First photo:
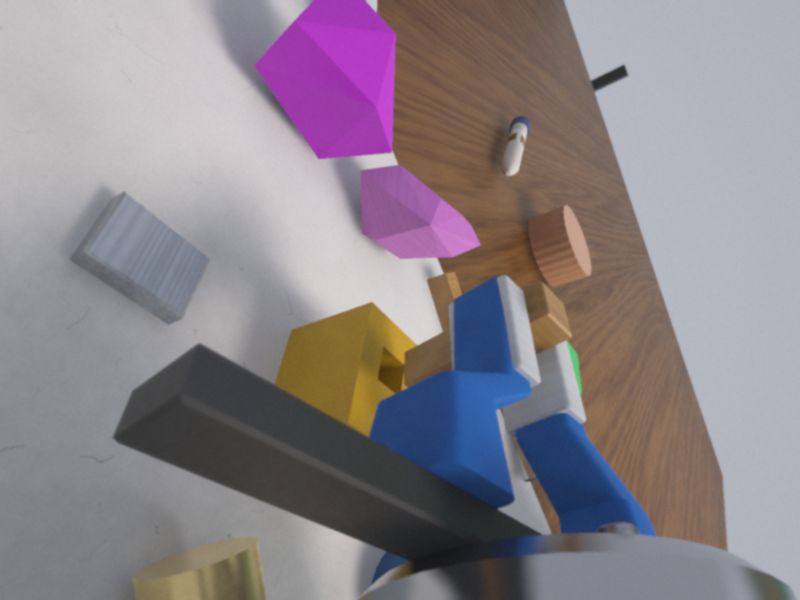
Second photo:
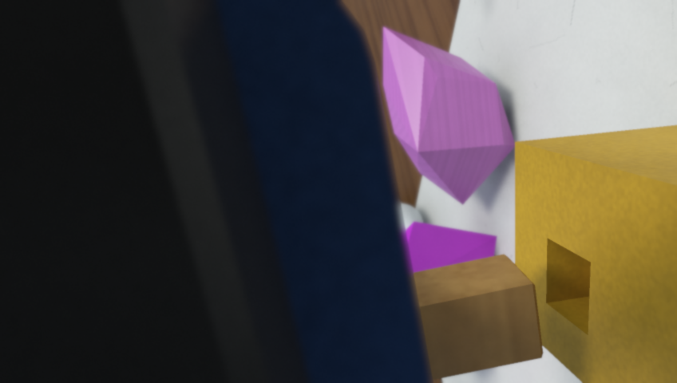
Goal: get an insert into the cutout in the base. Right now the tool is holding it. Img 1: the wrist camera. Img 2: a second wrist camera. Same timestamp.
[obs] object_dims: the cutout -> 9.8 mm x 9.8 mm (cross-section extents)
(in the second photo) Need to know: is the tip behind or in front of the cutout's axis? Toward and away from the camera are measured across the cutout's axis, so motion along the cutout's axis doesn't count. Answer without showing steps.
In front
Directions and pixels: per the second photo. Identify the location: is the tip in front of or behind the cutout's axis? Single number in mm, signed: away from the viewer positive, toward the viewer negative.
-3.2
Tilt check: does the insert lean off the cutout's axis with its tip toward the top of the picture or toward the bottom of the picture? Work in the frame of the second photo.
Up
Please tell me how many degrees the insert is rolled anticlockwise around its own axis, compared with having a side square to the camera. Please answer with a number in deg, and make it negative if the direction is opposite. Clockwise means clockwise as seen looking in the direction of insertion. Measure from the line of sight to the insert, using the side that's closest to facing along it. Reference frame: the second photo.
-29
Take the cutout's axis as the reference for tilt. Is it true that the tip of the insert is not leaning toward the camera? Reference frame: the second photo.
No
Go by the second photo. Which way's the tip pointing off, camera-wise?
Toward the camera.
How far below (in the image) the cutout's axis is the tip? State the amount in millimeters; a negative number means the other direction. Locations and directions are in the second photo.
1.5
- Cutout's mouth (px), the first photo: (391, 371)
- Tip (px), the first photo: (416, 377)
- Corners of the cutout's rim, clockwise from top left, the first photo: (383, 345), (404, 365), (400, 398), (377, 379)
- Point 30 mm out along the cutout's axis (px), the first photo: (499, 344)
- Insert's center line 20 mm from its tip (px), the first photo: (484, 344)
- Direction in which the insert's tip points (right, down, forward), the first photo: [-0.75, 0.45, 0.49]
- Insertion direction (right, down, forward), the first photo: [-0.82, 0.28, 0.50]
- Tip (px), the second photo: (524, 302)
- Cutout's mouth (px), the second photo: (566, 284)
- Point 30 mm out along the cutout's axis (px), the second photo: (344, 317)
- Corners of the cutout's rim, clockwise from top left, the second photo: (547, 237), (590, 262), (588, 335), (546, 303)
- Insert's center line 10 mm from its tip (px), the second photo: (445, 318)
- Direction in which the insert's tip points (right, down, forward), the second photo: [0.98, -0.20, -0.01]
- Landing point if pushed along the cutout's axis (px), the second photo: (582, 293)
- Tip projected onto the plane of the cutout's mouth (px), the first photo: (390, 384)
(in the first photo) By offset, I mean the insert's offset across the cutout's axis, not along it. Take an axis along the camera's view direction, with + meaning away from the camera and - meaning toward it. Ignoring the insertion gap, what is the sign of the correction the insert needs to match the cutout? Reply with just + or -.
+
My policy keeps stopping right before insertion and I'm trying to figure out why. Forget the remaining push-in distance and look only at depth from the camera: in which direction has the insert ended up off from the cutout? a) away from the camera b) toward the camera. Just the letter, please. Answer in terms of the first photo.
b
